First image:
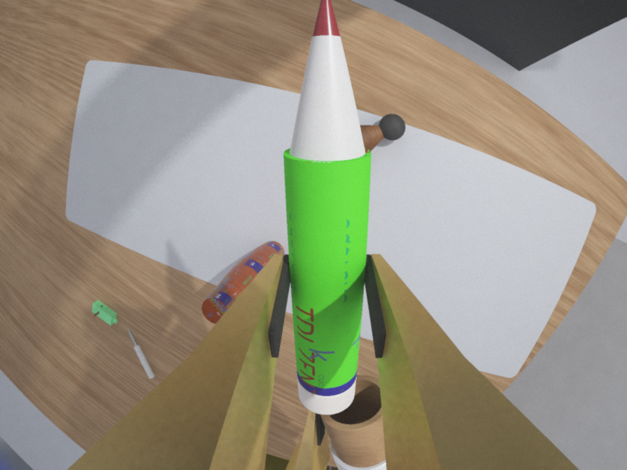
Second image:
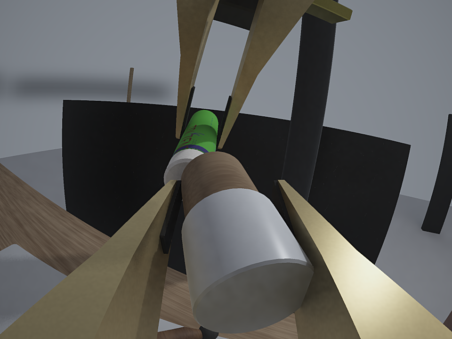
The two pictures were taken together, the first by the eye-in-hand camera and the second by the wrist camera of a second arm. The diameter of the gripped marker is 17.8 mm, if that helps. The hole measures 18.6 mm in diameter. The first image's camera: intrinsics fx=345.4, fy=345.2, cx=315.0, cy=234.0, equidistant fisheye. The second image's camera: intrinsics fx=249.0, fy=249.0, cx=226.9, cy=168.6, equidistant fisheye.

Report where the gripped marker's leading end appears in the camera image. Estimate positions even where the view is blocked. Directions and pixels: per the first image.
x=326, y=393

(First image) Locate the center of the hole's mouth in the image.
x=354, y=400

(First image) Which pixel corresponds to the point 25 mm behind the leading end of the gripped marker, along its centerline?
x=327, y=339

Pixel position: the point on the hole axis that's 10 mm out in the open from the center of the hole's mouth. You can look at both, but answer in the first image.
x=348, y=380

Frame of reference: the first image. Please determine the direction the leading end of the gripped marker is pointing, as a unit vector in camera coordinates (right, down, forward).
[0.02, 0.89, 0.45]

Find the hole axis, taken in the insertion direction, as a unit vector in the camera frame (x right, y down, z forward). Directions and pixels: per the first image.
[0.23, 0.89, 0.39]

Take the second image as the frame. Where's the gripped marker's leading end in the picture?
x=187, y=182

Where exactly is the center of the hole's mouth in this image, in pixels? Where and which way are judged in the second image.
x=213, y=181

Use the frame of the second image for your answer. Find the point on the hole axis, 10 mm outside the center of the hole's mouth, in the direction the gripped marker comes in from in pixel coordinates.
x=208, y=168

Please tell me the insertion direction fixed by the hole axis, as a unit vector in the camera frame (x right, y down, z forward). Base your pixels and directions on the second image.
[0.22, 0.45, -0.87]

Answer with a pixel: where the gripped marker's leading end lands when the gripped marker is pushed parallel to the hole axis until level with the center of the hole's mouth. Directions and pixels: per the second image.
x=188, y=185

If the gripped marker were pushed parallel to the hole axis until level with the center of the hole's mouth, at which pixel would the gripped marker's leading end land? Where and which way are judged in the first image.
x=327, y=397

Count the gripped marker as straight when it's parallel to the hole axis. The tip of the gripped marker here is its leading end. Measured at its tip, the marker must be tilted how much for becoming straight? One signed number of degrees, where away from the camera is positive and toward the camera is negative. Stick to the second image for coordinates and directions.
+3.2°

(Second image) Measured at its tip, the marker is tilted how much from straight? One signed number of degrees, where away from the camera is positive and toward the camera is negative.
-3.2°

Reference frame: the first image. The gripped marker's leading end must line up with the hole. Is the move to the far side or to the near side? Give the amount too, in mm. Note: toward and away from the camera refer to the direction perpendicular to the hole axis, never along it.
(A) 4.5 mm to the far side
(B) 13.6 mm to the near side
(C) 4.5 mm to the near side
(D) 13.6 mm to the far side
C

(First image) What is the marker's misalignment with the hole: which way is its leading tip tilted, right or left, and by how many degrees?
Left, 11.5 degrees
